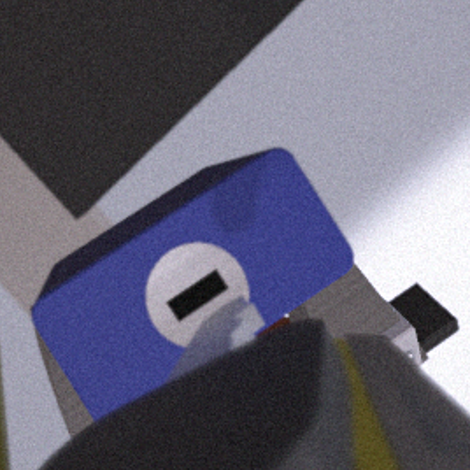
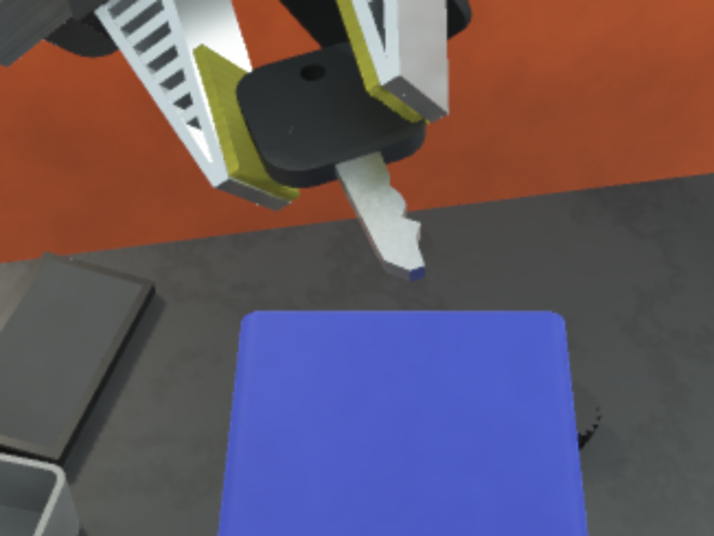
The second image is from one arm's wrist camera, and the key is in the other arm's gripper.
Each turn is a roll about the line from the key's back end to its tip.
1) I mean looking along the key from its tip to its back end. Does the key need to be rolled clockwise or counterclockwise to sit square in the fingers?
counterclockwise

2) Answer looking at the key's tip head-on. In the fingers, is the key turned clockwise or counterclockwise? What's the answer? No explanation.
clockwise

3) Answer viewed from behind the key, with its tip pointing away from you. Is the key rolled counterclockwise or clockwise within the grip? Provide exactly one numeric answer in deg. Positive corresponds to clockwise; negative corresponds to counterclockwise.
-31.4
